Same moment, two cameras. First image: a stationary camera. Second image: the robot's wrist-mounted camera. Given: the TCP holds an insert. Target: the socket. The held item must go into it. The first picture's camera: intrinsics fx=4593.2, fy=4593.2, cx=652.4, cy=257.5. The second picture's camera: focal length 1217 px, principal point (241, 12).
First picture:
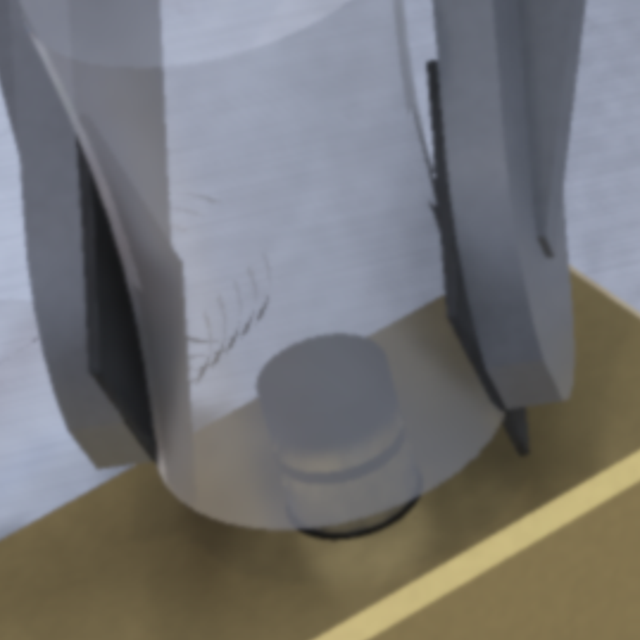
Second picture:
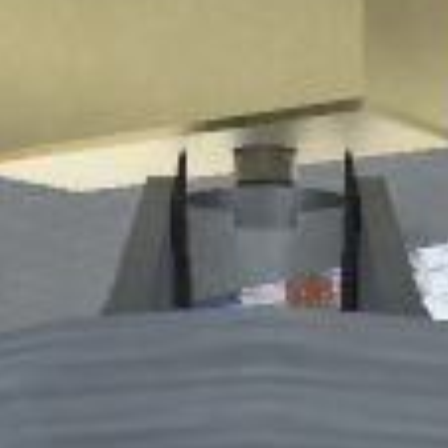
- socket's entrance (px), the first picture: (354, 496)
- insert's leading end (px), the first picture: (354, 494)
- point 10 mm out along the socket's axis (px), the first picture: (315, 355)
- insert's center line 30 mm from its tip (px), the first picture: (233, 51)
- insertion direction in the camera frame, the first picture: [0.18, 0.81, 0.56]
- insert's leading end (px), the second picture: (265, 153)
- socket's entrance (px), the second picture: (264, 151)
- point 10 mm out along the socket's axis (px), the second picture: (264, 237)
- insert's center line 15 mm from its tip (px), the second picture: (265, 282)
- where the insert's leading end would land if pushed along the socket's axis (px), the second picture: (265, 152)
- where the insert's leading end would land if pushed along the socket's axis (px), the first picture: (355, 496)
